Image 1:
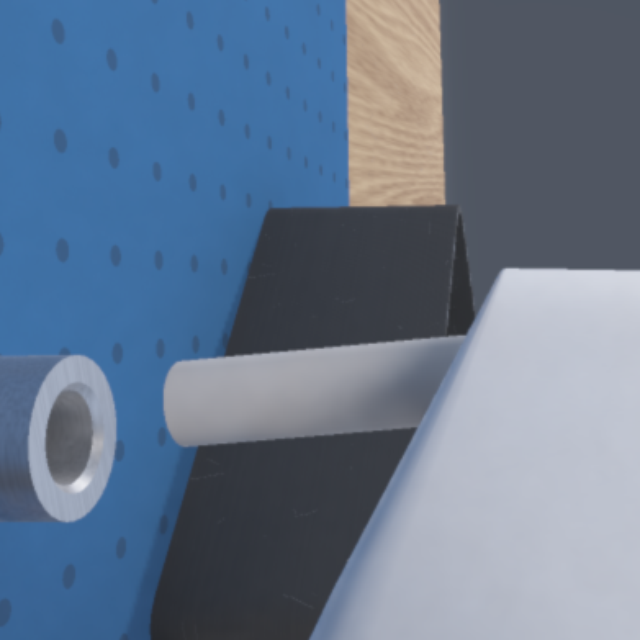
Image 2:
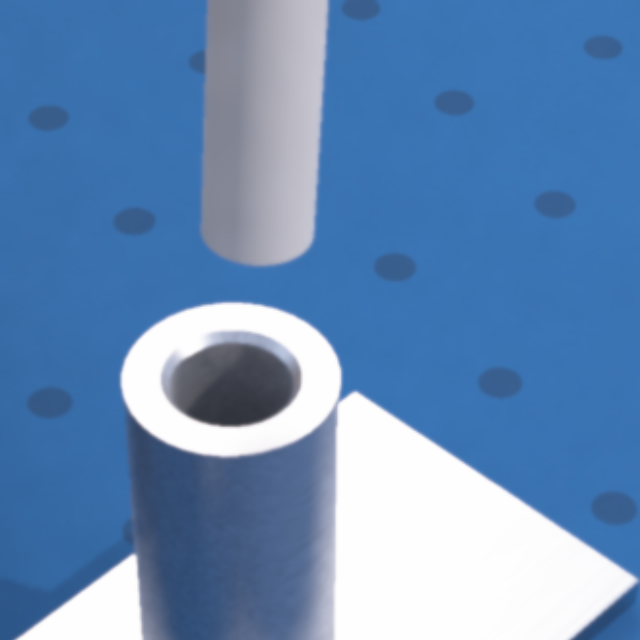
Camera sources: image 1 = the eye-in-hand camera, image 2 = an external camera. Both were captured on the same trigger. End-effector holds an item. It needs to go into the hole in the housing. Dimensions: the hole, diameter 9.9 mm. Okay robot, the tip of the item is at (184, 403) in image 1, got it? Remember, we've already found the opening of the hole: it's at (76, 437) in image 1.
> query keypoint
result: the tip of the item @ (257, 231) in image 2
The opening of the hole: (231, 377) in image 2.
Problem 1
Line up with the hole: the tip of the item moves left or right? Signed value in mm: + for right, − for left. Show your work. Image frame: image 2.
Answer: Leading end at (257, 231), hole at (231, 377)
Gap along the axis ≈ 12.2 mm
Pushed straight in, it lands at (259, 347)
Its miss has a component of 28.5 px right
Scale that way ≈ 12.61 px/mm
Offset = 28.5 / 12.61 = 2.3 mm
Answer: -2.3
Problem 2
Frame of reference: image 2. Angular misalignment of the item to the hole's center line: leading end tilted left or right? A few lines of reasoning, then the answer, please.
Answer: Leading end at (257, 231)
20 mm back along its center line: (267, 5)
If it were straight, that would be at (253, 16)
The difference has a component of 14.3 px right
At about 14.02 px/mm, that's 14.3 / 14.02 = 1.0 mm
Its rear end leans asin(1.0 / 20) = 3° that way, so its leading end points left
Answer: Left
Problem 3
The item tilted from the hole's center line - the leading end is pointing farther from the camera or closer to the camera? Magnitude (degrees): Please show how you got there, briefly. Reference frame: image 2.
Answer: If it were straight, the item would be seen about 49° from end-on
It's seen about 54° from end-on
Its rear end leans 54 - 49 = 5° farther from the camera, so its leading end points closer to the camera
Answer: 5 degrees closer
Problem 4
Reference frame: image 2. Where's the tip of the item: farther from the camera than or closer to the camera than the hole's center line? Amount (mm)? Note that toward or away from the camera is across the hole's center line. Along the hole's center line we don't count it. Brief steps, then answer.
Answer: Image 2: leading end at (257, 231), hole at (231, 377)
Image 1: leading end at (184, 403), hole at (76, 437)
Let g be the gap along the axis, d the offset away from image 2's camera, and s the offset to the right in image 2
s ≈ 2.3 mm
In image 2 it looks 11.1 mm out along the axis: 0.72 g + 0.69 d = 11.1
In image 1 it looks 9.6 mm out along the axis: 0.88 g - 0.44 d + 0.17 s = 9.6
Solving: g = 12.2 mm, d = 3.4 mm
Answer: 3.4 mm farther
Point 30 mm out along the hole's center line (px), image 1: (363, 435)
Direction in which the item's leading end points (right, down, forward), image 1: [-0.99, 0.09, 0.08]
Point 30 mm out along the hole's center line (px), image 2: (222, 71)
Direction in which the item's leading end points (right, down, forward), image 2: [-0.07, 0.73, 0.68]
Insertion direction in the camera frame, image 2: [-0.02, 0.68, 0.74]
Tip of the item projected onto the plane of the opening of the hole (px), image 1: (65, 404)
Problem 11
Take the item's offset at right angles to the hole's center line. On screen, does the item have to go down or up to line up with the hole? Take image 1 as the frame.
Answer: Down
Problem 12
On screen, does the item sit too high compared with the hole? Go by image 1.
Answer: Yes
